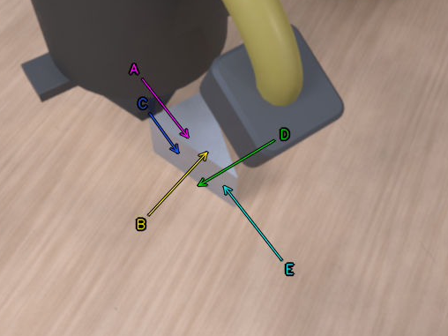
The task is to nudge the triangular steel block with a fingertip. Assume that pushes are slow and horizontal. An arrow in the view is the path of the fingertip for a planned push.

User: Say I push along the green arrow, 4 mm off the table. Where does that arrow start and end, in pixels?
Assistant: From (274, 140) to (198, 185)

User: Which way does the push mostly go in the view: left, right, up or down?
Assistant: left

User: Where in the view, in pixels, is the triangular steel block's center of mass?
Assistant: (196, 144)

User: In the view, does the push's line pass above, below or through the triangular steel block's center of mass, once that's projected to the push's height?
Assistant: Below it

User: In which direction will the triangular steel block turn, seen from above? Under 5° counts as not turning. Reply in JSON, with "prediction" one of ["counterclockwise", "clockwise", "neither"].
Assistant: {"prediction": "clockwise"}
